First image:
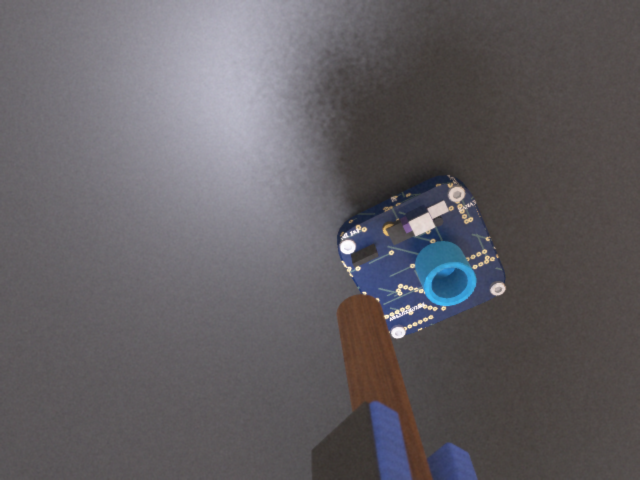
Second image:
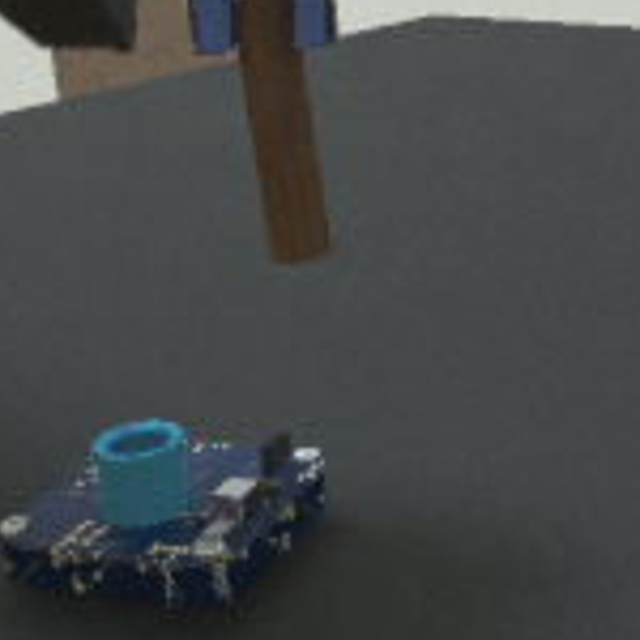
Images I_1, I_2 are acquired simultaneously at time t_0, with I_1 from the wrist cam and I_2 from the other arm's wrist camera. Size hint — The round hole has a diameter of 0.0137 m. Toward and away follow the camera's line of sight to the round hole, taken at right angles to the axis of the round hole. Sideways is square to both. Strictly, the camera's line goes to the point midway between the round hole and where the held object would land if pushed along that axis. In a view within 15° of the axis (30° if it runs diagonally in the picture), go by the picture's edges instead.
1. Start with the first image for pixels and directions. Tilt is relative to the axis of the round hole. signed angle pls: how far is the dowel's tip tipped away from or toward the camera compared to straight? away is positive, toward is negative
-2°
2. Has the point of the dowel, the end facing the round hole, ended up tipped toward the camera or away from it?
Toward the camera
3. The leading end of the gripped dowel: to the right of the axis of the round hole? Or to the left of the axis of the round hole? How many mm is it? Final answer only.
31.0 mm left
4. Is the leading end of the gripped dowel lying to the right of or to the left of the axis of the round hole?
Left
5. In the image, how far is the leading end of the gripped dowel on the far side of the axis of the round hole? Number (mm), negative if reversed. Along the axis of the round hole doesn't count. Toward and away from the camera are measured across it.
-27.2
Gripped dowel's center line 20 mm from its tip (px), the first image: [370, 361]
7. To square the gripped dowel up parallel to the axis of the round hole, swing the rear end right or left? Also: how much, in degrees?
1° left
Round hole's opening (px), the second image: [137, 438]
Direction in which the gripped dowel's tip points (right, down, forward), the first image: [-0.07, -0.50, 0.86]
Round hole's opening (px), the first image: [450, 285]
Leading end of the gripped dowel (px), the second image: [301, 253]
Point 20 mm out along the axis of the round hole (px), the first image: [466, 318]
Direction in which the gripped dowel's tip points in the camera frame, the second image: [0.13, 0.96, 0.24]
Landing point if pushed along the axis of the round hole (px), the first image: [348, 253]
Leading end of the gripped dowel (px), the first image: [359, 312]
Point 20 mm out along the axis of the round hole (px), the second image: [124, 353]
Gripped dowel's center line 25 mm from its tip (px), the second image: [284, 144]
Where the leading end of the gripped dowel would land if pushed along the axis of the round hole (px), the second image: [318, 399]
